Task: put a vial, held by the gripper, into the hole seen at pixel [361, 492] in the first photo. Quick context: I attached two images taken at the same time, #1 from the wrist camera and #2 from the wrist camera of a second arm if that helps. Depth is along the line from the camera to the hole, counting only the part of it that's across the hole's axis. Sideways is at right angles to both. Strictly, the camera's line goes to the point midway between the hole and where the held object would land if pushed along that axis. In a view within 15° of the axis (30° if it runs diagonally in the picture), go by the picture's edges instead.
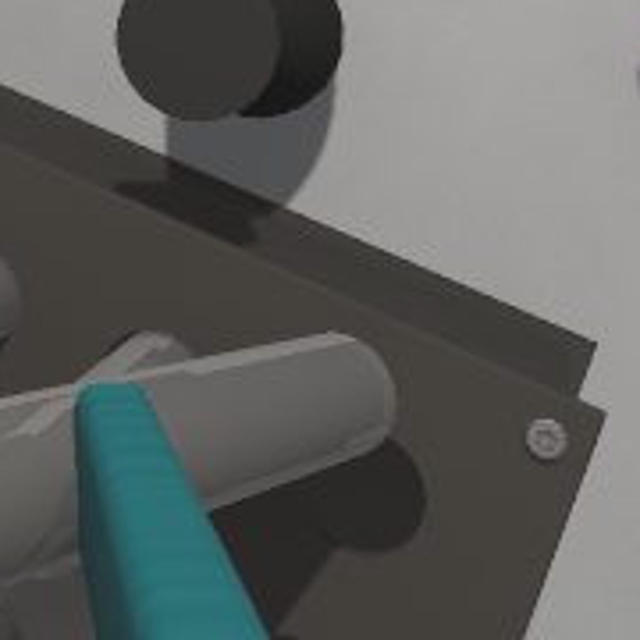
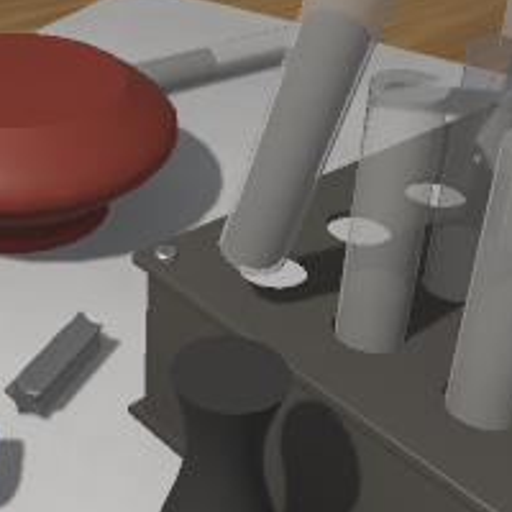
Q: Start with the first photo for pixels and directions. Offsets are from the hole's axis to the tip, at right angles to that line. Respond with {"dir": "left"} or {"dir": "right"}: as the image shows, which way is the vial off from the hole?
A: {"dir": "left"}

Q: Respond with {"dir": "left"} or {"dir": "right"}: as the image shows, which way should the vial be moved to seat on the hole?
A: {"dir": "right"}

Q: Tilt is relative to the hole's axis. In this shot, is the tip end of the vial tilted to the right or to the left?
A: It's tilted to the right.

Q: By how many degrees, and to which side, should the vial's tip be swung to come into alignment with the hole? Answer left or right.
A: 15 degrees, left

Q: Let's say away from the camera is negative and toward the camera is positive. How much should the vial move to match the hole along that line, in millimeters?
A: -13.1 mm

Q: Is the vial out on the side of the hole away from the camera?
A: No
